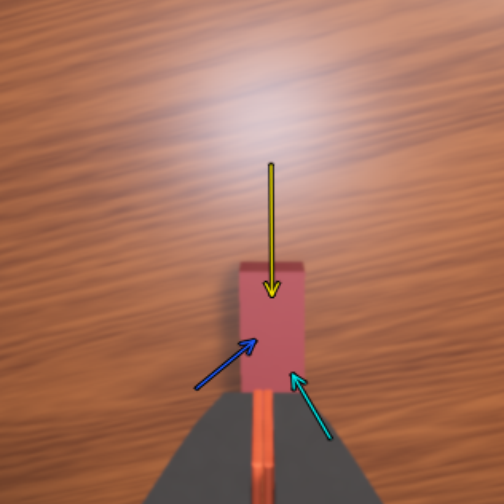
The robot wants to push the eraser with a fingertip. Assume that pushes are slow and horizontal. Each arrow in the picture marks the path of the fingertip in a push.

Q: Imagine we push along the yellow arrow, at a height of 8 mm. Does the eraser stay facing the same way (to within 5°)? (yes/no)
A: yes

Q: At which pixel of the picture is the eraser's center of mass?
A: (272, 341)

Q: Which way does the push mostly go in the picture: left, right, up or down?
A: down
